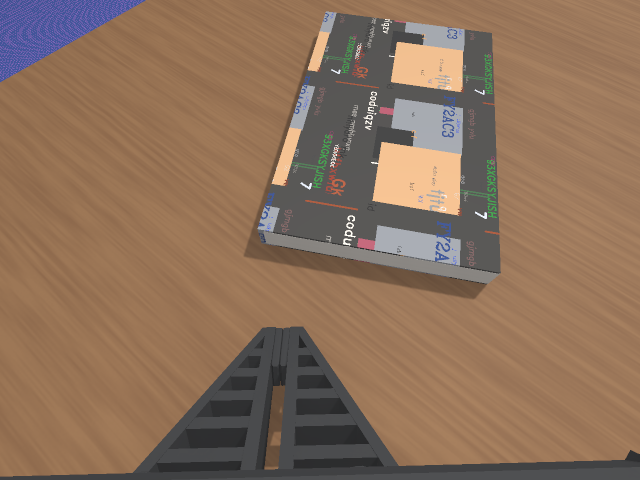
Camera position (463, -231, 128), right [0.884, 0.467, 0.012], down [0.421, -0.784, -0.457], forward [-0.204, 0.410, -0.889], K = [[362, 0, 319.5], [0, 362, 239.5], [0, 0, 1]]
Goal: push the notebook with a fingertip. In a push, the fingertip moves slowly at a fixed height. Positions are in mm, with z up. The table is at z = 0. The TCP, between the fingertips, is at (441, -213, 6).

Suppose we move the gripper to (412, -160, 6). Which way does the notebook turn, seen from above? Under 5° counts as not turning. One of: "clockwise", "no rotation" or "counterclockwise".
clockwise

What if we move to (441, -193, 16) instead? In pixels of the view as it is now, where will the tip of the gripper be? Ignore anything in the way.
(310, 278)
